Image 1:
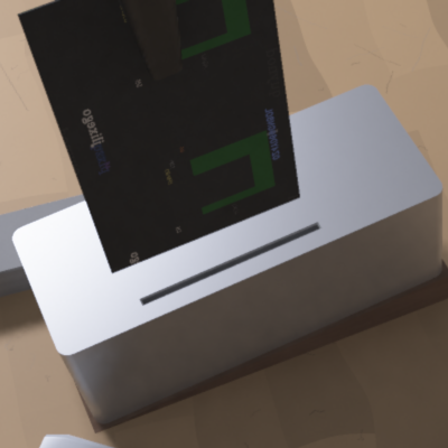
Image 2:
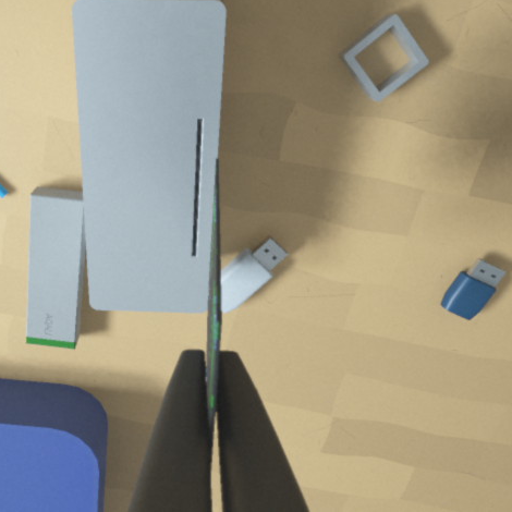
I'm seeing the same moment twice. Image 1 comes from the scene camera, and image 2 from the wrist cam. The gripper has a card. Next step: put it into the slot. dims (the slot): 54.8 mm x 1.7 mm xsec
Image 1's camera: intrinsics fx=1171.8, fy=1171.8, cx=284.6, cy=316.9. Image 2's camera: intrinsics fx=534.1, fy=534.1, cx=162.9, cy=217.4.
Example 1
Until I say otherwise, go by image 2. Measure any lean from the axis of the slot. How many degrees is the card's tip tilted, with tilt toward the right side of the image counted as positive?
3°
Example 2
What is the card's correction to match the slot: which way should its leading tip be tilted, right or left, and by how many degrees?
Left, 3 degrees
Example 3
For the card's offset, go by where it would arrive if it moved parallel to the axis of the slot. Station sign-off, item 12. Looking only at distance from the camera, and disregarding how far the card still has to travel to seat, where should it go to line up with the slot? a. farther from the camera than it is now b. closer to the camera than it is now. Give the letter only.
b
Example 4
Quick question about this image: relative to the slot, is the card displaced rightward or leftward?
It's displaced rightward.
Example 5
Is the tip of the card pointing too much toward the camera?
No
